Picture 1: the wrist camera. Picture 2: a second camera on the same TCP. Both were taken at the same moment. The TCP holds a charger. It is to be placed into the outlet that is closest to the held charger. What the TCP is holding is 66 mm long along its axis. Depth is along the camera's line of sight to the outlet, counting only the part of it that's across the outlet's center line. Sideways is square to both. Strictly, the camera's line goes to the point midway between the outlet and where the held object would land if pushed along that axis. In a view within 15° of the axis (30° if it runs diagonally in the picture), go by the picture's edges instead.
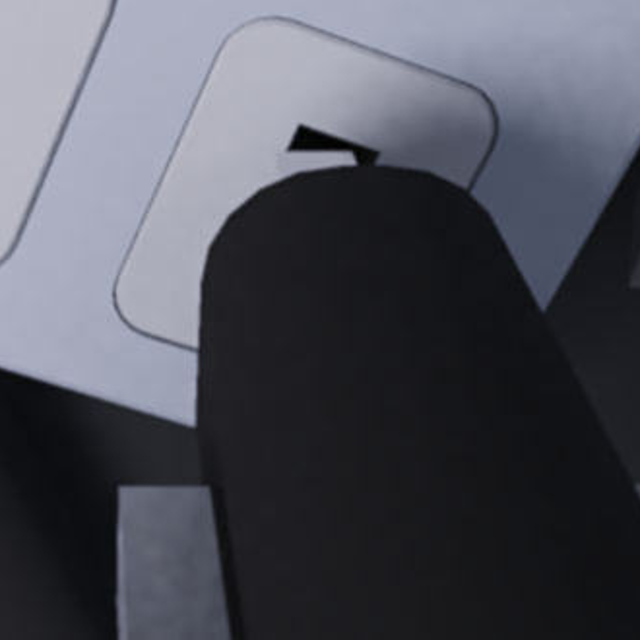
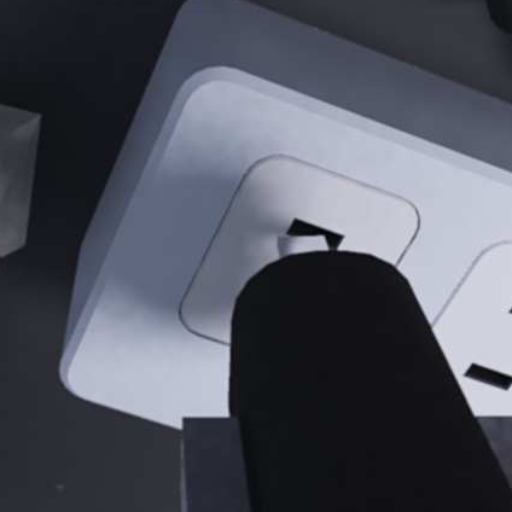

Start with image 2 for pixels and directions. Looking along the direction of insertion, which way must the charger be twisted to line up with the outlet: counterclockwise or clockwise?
clockwise
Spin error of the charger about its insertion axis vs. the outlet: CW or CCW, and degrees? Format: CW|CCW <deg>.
CCW 21
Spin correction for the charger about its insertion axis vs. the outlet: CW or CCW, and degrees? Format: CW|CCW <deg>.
CW 21
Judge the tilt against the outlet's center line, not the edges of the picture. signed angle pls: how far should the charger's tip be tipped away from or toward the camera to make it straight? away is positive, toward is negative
-2°
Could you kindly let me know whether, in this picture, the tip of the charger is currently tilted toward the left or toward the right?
The tip is tilted toward the left.
